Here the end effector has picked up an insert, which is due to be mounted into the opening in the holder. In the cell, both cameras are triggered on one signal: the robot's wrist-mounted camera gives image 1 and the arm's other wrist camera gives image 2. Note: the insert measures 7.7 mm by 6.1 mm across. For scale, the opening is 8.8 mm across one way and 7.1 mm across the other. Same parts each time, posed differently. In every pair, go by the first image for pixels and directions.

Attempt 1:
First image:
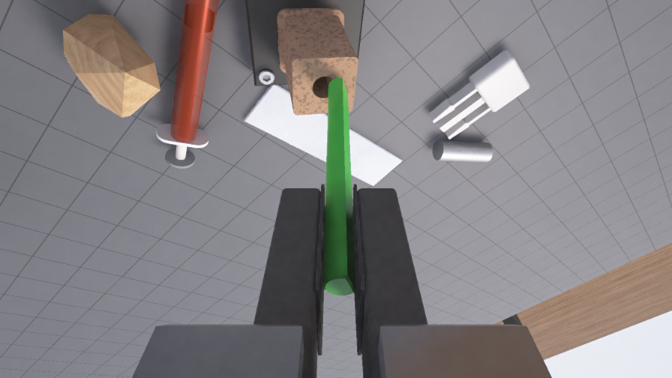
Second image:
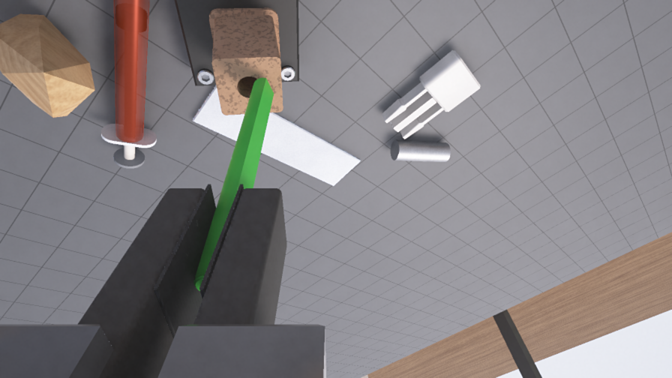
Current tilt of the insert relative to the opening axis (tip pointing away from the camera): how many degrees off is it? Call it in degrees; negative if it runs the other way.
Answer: 6
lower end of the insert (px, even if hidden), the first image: (339, 87)
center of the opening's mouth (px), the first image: (324, 87)
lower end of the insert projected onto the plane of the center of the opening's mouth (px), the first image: (338, 85)
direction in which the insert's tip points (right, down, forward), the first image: [0.00, -0.71, 0.70]

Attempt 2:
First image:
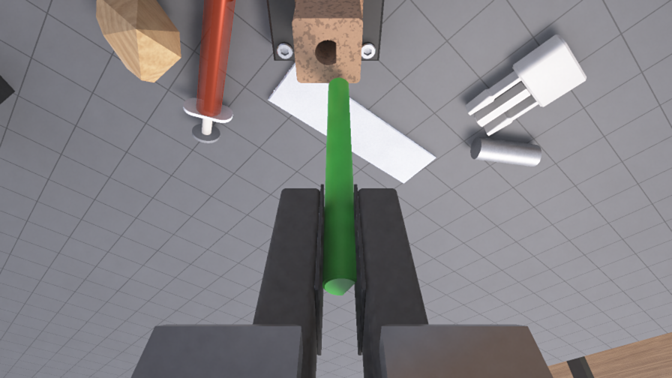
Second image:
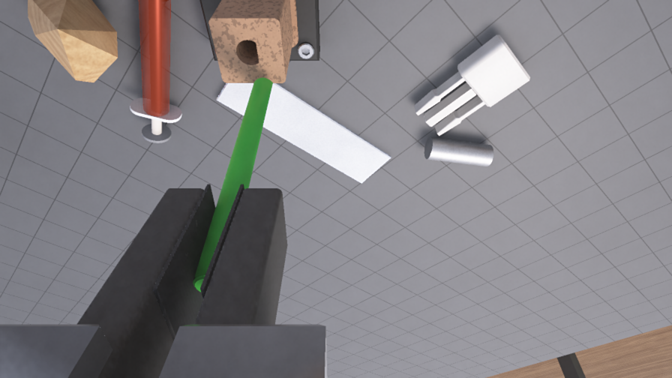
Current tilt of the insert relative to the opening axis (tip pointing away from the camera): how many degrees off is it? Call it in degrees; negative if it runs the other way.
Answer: 0
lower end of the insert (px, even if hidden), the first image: (338, 87)
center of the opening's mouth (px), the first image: (328, 52)
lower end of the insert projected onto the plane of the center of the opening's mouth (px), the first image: (338, 83)
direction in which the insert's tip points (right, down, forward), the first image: [0.00, -0.71, 0.70]

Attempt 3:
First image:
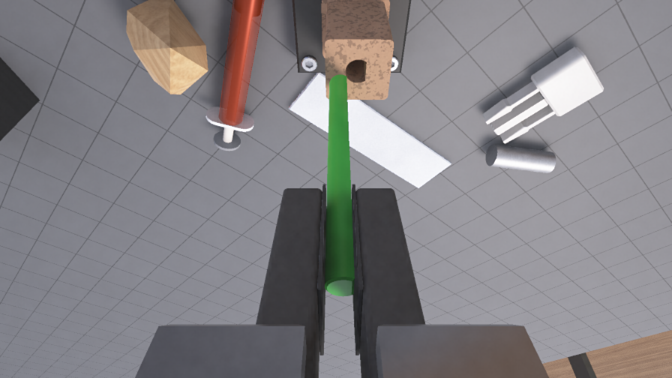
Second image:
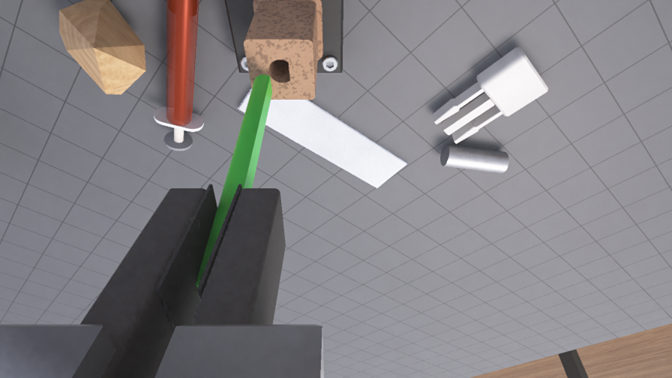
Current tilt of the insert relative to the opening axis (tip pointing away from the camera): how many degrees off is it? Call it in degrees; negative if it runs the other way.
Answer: 0
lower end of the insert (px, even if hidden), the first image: (340, 83)
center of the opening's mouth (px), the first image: (358, 71)
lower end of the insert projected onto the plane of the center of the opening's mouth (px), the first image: (340, 82)
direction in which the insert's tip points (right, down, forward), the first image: [0.00, -0.73, 0.69]

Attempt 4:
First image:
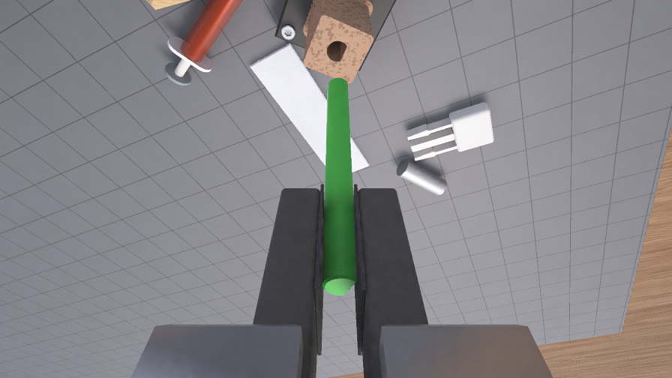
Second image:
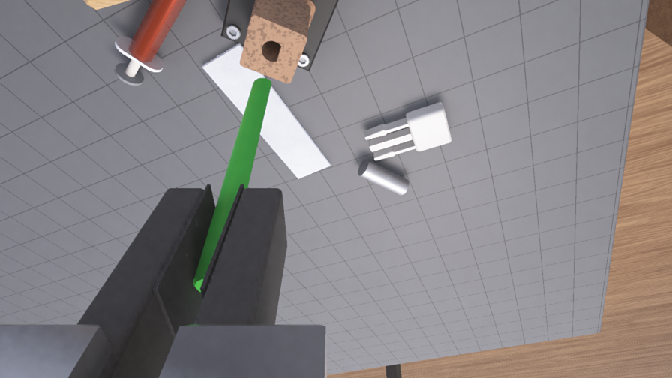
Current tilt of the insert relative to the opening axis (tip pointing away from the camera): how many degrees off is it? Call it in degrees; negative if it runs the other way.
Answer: 0
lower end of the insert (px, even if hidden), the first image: (338, 86)
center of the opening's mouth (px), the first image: (337, 51)
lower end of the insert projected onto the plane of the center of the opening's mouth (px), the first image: (337, 51)
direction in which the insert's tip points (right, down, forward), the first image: [0.00, -0.71, 0.70]
